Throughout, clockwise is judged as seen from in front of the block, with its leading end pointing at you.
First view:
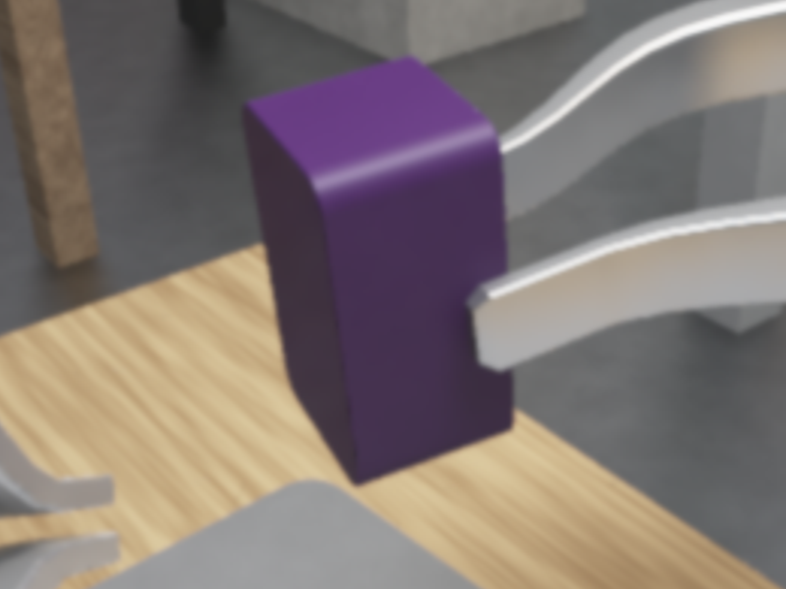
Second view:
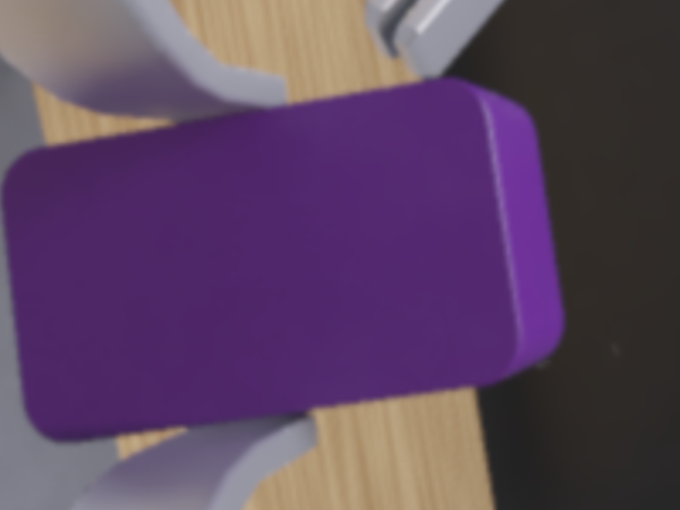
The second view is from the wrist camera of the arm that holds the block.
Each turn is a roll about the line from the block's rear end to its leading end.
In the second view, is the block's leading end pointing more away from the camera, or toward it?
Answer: Away
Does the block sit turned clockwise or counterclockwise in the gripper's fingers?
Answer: Clockwise
